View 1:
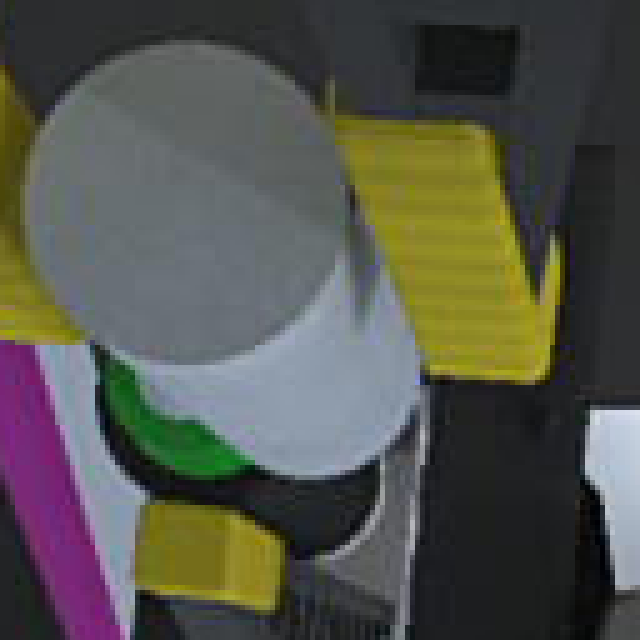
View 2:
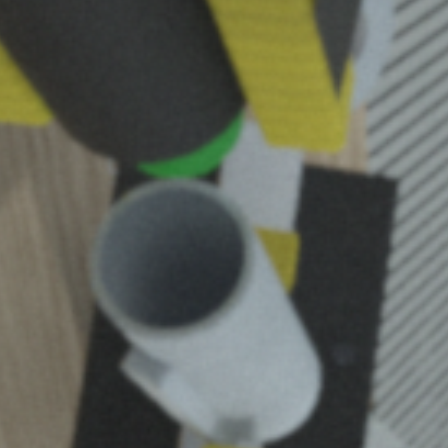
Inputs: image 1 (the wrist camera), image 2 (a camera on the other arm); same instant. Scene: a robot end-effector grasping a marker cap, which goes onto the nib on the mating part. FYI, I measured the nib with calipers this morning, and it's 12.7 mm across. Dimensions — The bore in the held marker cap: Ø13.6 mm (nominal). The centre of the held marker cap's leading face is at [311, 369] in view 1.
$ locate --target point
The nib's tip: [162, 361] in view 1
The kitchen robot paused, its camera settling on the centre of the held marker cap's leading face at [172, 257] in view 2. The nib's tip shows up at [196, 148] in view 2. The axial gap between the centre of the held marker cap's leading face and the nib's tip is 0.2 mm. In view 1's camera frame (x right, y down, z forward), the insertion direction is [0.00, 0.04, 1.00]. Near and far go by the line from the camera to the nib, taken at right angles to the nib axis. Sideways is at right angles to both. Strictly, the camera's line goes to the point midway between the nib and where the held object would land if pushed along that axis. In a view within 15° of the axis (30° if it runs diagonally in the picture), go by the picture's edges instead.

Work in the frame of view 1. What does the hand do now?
Shift the marker cap 11 mm to the left and 1 mm toward the top of the picture. Then slide it straight on.
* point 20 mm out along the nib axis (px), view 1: [101, 309]
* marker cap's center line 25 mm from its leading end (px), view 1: [260, 303]
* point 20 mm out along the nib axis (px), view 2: [233, 220]
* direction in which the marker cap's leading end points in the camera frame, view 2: [-0.06, -0.27, -0.96]
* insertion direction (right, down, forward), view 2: [-0.06, -0.27, -0.96]
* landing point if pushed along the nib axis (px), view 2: [171, 257]
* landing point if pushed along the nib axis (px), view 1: [311, 370]
